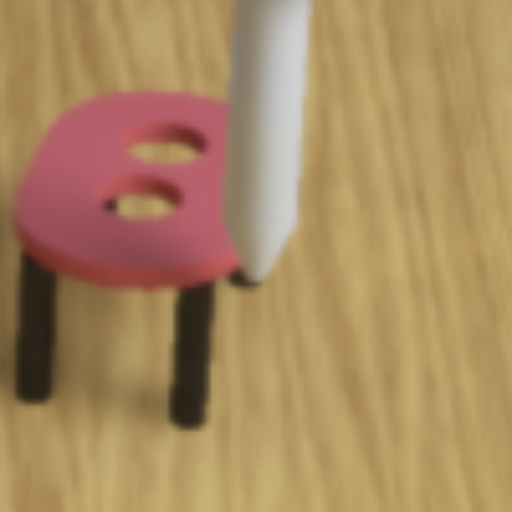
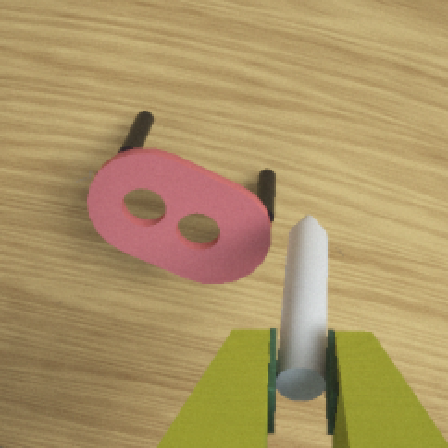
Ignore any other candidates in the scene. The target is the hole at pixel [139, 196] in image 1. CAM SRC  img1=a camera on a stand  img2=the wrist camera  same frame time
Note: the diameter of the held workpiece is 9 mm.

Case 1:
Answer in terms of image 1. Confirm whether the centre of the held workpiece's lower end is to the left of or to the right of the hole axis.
right
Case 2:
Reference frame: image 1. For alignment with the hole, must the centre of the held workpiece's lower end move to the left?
yes
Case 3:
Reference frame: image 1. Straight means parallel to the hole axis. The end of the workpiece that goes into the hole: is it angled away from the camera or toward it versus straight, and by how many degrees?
Toward the camera, 2.3°
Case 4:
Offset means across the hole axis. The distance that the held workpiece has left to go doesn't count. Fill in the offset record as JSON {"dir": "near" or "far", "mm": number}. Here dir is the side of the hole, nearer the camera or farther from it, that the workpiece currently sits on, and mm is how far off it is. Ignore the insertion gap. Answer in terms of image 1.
{"dir": "near", "mm": 23.8}
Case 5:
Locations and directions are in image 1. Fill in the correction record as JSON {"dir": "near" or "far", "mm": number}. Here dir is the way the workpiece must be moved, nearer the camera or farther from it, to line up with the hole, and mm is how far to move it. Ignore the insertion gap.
{"dir": "far", "mm": 23.8}
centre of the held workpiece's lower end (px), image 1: (255, 277)
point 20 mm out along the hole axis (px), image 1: (147, 59)
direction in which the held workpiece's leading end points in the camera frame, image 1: [0.03, 0.89, 0.45]
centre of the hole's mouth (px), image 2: (198, 232)
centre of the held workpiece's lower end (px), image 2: (308, 218)
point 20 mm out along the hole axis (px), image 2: (187, 281)
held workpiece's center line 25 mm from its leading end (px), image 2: (305, 283)
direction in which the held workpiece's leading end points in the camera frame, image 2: [0.09, -0.71, 0.70]
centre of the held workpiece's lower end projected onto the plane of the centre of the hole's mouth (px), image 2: (308, 212)
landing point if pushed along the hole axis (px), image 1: (253, 297)
